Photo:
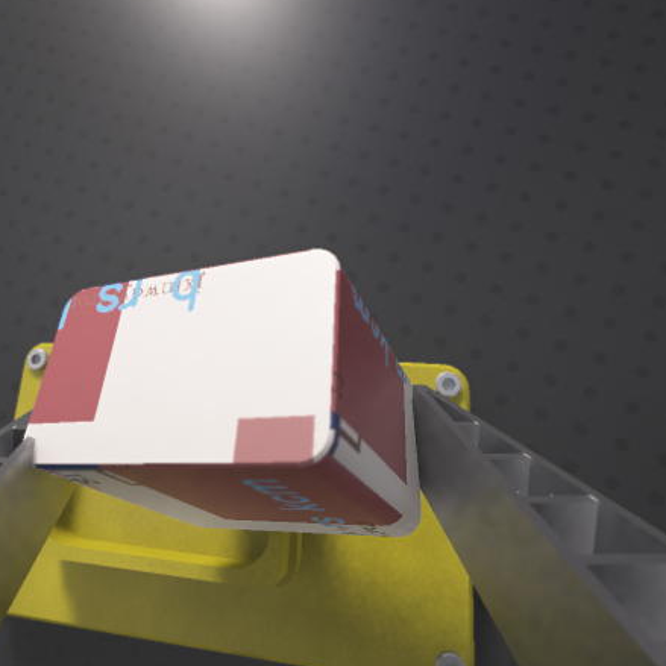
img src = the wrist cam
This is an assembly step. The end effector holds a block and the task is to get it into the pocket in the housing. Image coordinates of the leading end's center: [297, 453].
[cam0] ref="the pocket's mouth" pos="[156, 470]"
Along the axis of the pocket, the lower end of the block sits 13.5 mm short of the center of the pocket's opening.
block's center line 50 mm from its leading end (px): [173, 360]
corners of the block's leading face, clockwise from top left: [207, 392], [413, 378], [419, 535], [187, 524]
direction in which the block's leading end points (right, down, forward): [0.43, 0.51, 0.75]
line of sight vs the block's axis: 27 deg
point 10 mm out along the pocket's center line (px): [140, 472]
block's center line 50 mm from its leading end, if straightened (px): [248, 458]
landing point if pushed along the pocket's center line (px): [305, 452]

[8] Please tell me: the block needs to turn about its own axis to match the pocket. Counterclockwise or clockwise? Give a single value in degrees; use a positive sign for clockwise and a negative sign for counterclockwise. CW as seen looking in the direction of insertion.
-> +4

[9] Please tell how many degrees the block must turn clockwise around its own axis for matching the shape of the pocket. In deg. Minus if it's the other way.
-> +4

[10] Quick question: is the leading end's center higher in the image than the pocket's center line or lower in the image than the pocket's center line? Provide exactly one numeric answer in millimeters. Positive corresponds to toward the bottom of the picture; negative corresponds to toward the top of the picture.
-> -4

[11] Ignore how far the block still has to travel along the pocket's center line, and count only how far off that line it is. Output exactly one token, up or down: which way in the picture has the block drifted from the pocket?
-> up

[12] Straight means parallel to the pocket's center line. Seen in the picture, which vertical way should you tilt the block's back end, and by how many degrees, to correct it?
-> Down, 16°

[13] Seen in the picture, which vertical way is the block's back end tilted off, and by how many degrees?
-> Up, 16°

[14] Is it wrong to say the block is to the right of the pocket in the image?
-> No

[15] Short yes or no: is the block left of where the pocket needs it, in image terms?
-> No

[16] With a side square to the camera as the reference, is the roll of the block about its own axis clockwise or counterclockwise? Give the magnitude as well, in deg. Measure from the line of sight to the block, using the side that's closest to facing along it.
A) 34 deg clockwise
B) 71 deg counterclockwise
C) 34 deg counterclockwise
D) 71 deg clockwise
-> C
